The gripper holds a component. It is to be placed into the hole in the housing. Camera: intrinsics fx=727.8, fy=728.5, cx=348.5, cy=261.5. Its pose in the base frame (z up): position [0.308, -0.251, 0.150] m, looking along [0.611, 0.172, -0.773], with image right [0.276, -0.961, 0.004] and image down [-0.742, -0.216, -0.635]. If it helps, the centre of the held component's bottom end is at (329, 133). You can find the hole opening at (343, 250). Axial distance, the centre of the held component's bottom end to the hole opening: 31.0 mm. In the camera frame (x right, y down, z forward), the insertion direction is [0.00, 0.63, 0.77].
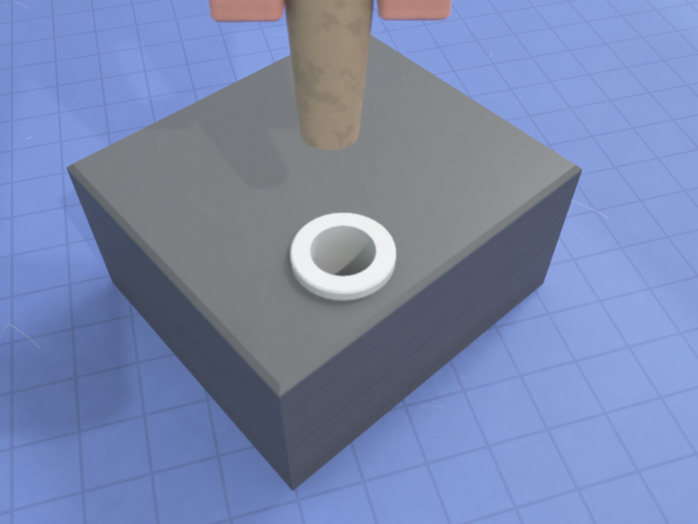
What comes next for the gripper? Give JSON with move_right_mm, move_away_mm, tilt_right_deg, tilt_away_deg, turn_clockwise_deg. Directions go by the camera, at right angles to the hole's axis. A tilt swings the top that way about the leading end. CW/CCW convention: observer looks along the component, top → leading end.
{"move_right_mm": 2.3, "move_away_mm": 0.3, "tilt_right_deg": -1, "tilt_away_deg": -7, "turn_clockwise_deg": 0}
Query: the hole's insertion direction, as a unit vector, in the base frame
[0.00, 0.00, -1.00]
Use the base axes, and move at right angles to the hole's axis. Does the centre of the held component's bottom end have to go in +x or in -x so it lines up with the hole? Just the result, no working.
+x
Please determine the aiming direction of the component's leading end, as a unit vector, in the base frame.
[-0.12, -0.02, -0.99]
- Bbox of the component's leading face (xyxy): [300, 117, 358, 150]
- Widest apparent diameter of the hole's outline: 66 px
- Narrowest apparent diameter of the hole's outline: 50 px
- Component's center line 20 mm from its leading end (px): (329, 21)
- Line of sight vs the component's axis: 56 degrees
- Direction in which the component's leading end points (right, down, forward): [-0.02, 0.72, 0.69]
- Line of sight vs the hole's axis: 40 degrees
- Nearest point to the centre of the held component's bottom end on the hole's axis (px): (342, 131)
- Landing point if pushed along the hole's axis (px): (332, 251)
